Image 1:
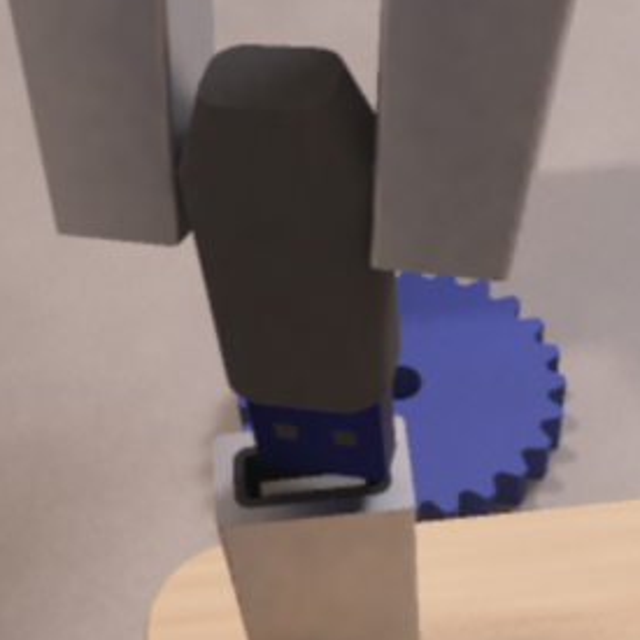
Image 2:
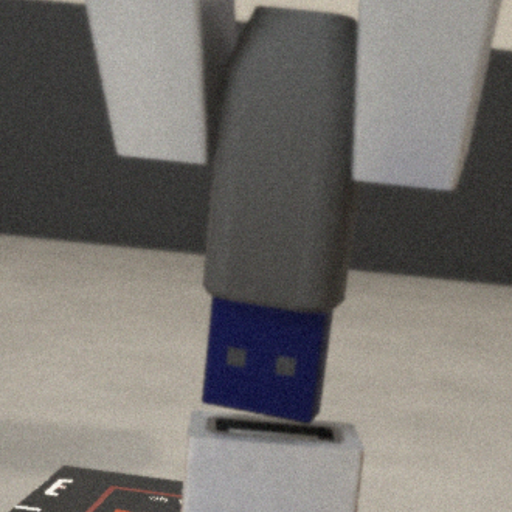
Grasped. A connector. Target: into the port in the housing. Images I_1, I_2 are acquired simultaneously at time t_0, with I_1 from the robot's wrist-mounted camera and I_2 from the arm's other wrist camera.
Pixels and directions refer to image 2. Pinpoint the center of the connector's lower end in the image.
[260, 408]

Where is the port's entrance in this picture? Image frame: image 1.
[311, 470]

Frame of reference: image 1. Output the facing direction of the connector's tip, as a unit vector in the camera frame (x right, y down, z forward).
[0.12, 0.59, 0.80]

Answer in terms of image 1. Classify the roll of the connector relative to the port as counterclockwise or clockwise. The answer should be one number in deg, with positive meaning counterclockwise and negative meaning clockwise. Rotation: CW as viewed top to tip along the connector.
-17.6

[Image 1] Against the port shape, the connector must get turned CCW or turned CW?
CCW

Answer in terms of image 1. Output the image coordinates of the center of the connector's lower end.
[327, 456]

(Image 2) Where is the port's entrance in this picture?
[274, 429]

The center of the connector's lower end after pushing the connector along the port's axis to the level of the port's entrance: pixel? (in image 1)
[329, 470]

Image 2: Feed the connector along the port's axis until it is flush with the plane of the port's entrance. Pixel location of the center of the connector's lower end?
[258, 427]

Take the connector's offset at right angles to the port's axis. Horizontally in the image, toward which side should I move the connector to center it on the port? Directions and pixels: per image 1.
The left.

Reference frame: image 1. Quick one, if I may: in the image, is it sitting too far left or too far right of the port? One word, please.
right

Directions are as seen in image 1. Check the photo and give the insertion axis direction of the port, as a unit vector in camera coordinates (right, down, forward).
[0.10, 0.55, 0.83]

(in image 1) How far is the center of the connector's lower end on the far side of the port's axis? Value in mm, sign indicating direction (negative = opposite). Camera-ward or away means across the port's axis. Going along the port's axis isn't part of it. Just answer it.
-0.3

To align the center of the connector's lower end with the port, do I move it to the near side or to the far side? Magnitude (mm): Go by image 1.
far side, 0.3 mm

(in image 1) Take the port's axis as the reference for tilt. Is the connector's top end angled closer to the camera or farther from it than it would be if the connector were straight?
It's angled farther from the camera.

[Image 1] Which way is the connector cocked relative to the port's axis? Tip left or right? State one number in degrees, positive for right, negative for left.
0.8

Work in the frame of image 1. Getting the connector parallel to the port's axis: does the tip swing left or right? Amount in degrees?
left, 0.8°

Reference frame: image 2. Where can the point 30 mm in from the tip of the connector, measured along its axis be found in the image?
[294, 117]

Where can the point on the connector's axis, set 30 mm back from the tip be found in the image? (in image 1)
[287, 192]

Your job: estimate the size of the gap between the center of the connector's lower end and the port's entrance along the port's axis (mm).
2.1 mm

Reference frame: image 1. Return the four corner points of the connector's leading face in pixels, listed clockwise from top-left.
[271, 430], [397, 445], [387, 484], [258, 467]

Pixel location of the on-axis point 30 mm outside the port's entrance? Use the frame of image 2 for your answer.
[304, 140]
